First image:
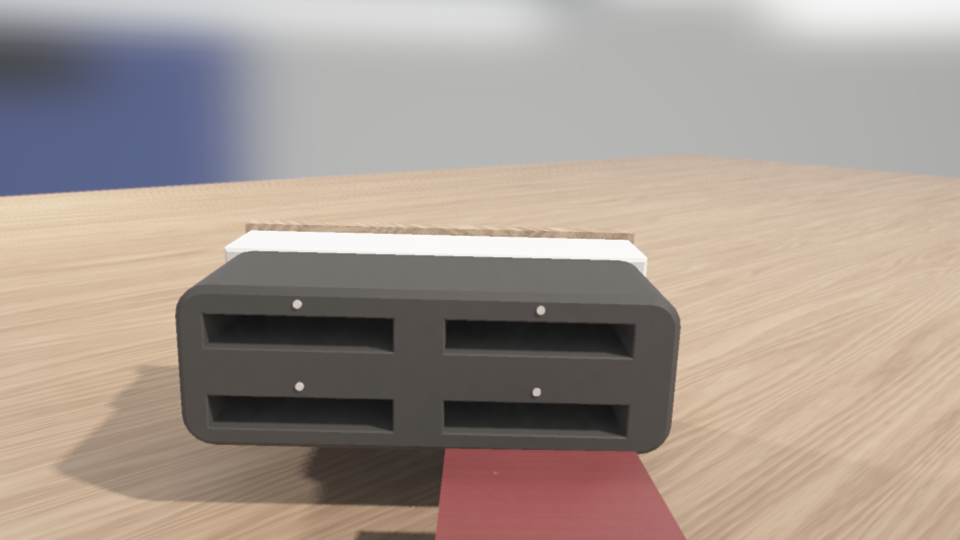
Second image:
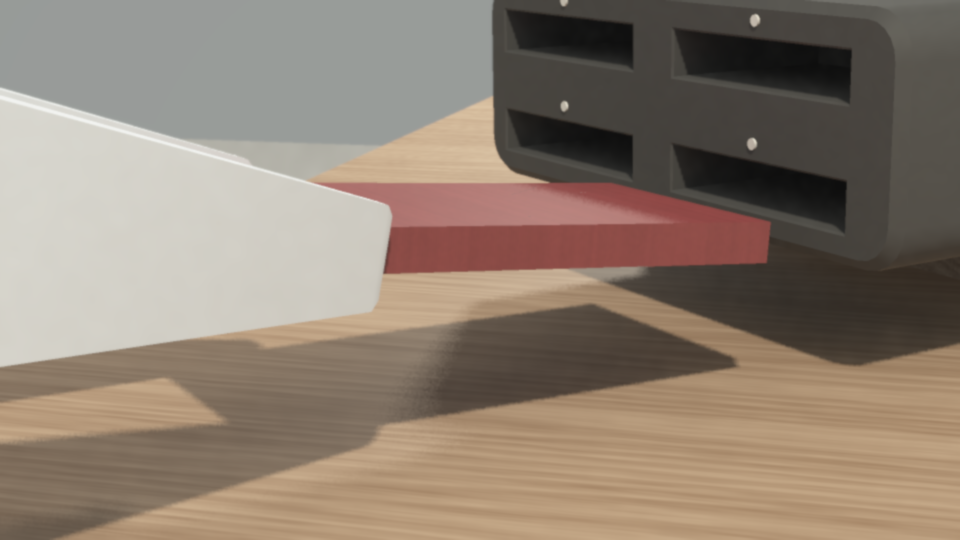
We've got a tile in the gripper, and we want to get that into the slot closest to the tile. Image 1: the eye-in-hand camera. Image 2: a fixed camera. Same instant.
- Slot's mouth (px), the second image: (751, 186)
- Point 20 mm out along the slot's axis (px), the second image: (660, 198)
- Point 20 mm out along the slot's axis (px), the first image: (542, 456)
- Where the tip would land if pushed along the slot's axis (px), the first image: (534, 435)
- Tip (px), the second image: (685, 220)
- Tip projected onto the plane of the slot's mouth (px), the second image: (751, 210)
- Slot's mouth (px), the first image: (535, 419)
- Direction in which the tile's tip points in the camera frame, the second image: [0.86, -0.03, 0.50]
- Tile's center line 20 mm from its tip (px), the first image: (548, 499)

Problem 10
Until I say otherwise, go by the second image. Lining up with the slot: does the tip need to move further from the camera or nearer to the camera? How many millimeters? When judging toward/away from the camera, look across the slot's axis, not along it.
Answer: Nearer, 1 mm

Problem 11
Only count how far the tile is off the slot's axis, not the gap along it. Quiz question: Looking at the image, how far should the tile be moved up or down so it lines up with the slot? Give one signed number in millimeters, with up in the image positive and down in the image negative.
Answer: +4 mm

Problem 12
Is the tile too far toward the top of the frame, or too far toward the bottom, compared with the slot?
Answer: Too far toward the bottom
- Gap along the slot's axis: 15 mm
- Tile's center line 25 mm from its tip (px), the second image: (564, 221)
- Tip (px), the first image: (540, 463)
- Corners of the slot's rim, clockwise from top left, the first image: (443, 401), (628, 405), (625, 437), (442, 433)

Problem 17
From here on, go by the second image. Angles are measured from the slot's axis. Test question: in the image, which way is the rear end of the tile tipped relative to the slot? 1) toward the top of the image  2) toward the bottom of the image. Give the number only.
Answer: 1

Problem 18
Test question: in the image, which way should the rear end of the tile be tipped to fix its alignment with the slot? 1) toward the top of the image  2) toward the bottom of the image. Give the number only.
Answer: 2

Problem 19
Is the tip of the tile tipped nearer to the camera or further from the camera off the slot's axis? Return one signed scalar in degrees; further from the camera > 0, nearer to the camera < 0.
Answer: 1

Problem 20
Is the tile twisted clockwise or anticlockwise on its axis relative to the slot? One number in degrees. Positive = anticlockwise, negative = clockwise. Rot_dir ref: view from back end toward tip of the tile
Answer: 1

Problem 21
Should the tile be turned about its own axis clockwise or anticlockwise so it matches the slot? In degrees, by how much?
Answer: Clockwise, 1°
